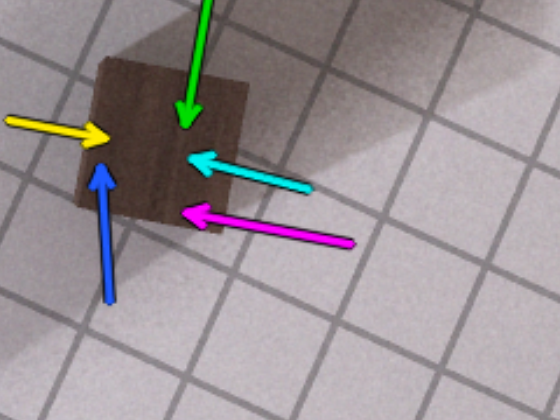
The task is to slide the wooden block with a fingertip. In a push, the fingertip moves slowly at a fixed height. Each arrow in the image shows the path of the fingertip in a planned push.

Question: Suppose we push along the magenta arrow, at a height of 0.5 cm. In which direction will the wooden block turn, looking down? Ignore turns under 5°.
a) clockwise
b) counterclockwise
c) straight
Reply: a

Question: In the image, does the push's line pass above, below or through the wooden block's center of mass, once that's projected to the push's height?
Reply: Below it

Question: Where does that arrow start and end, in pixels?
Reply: From [350, 244] to [186, 213]
